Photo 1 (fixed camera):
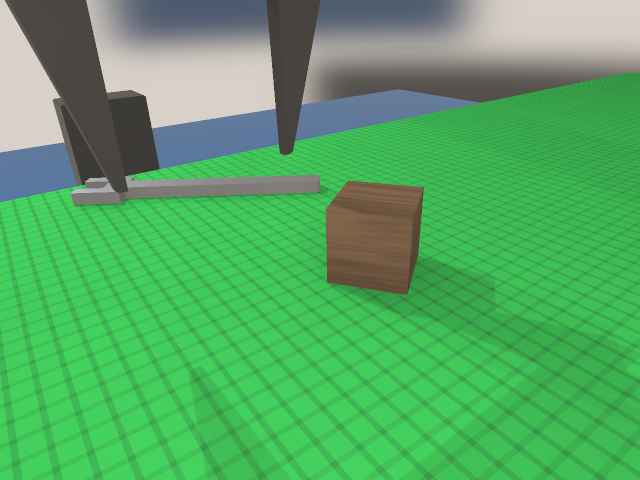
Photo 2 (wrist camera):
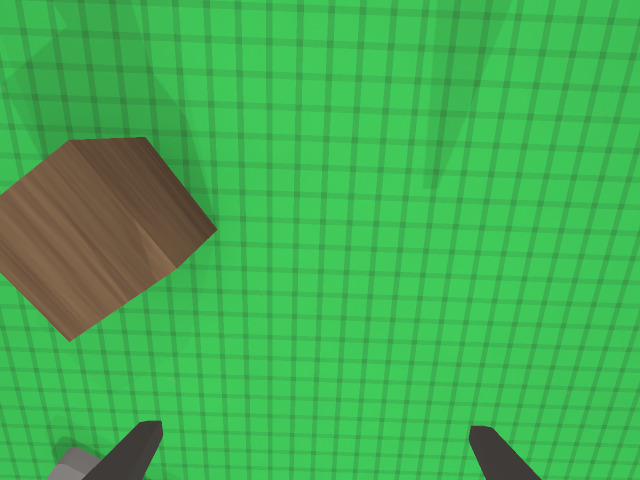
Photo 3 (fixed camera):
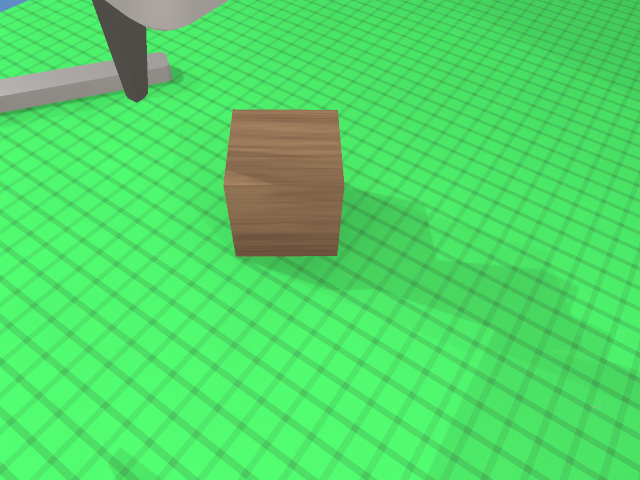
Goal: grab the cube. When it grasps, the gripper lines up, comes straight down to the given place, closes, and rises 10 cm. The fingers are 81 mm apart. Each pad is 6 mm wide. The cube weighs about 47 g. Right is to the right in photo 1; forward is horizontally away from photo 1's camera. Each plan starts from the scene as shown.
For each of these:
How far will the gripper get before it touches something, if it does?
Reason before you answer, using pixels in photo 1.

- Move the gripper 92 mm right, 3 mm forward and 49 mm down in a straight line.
Path of the gripper's tip: (212, 170) to (395, 251)
Height above the table: 62 mm to 13 mm
After 42 mm, a finger hits the cube at (348, 185).
Answer: About 42 mm

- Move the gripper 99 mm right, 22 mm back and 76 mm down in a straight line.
Path of the gripper's tip: (212, 170) to (413, 320)
Height above the table: 62 mm to -14 mm
After 34 mm, a finger hits the cube at (339, 192).
Answer: About 34 mm

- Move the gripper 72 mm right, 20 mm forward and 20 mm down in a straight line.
Path of the gripper's tip: (212, 170) to (356, 190)
Height above the table: 62 mm to 43 mm
Nothing is in the way.
Answer: All the way
